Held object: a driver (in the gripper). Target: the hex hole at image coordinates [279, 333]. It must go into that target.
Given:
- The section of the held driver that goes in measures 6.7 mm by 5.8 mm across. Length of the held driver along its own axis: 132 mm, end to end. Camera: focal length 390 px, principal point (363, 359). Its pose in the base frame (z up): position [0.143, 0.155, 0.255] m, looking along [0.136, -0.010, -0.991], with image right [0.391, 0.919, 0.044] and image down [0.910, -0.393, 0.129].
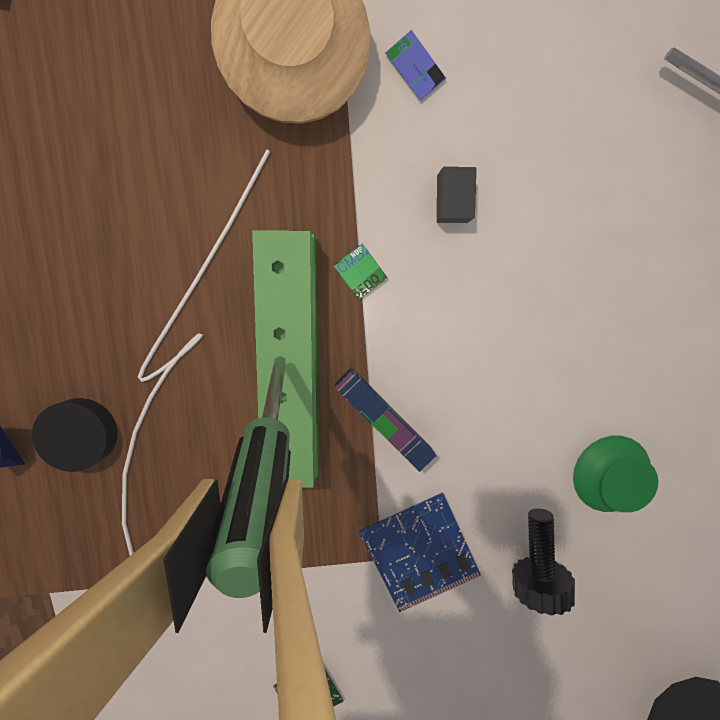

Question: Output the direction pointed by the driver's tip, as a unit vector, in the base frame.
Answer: [-0.31, 0.05, -0.95]

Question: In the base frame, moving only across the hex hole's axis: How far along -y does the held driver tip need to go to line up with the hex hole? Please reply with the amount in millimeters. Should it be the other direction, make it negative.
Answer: -3.9

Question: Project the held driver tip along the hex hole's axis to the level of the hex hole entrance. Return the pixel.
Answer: (283, 358)

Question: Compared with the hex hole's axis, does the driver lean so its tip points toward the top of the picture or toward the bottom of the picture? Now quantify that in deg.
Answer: up, 18 deg

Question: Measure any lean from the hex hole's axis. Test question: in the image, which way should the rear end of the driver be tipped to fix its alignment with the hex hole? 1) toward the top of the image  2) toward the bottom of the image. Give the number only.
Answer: 1

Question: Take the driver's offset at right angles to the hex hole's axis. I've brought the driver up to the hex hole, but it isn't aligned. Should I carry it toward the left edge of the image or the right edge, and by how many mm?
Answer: The left edge, 1.9 mm

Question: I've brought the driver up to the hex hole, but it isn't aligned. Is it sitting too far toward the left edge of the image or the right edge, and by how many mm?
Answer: The right edge, 1.9 mm

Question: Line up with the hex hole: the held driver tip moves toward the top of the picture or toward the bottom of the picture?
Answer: up

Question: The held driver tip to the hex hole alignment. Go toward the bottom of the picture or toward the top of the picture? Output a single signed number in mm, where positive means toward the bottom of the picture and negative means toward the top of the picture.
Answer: -14.4

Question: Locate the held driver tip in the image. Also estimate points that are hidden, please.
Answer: (280, 360)

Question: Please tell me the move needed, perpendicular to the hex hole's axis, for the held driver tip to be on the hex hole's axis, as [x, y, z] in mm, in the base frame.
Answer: [-14.0, 3.9, 0.0]

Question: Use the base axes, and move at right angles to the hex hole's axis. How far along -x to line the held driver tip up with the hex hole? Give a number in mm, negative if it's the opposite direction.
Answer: +14.0

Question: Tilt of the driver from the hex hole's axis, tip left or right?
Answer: left
